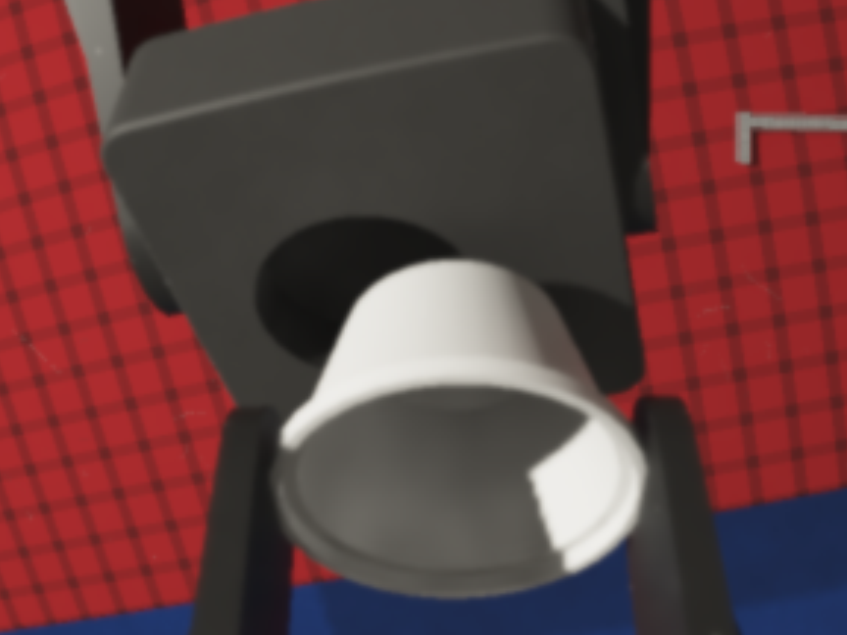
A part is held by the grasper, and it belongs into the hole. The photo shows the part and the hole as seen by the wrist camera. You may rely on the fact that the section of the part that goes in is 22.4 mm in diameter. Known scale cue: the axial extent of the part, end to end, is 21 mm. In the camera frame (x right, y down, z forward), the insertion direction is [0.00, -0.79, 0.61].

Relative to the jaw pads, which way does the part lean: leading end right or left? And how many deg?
0°

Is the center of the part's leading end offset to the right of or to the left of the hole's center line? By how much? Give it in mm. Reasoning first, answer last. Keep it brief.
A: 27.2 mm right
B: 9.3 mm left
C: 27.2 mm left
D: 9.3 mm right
Leading end at (454, 340), hole at (367, 302)
Gap along the axis ≈ 5.3 mm
Pushed straight in, it lands at (454, 304)
Its miss has a component of 86.5 px right
Scale that way ≈ 9.34 px/mm
Offset = 86.5 / 9.34 = 9.3 mm
Answer: D
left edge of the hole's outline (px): (254, 300)
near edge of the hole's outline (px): (366, 215)
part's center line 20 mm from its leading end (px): (458, 496)
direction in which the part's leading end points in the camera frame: [-0.02, -0.79, 0.61]
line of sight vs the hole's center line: 45°
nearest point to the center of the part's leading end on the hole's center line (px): (365, 338)
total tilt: 1°
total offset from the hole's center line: 9.3 mm
